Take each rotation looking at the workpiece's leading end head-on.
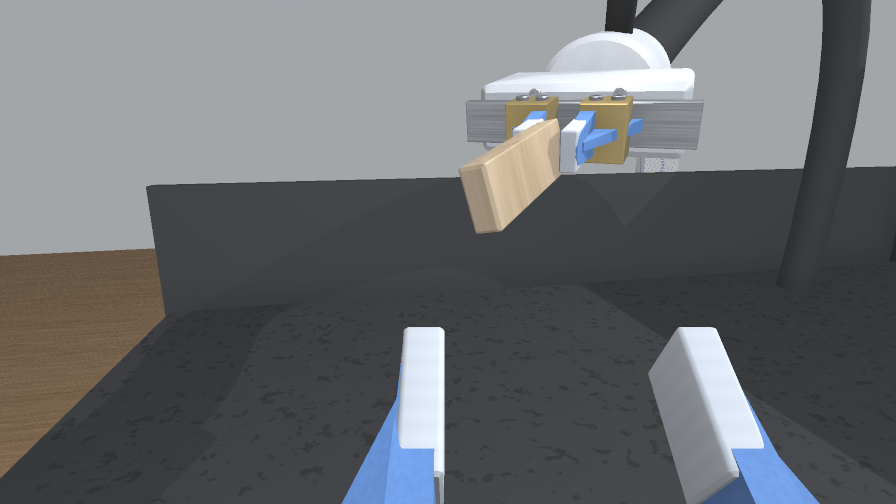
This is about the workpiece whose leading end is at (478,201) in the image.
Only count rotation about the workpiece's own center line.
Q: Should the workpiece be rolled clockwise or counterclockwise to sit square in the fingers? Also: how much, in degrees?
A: 13.6° clockwise
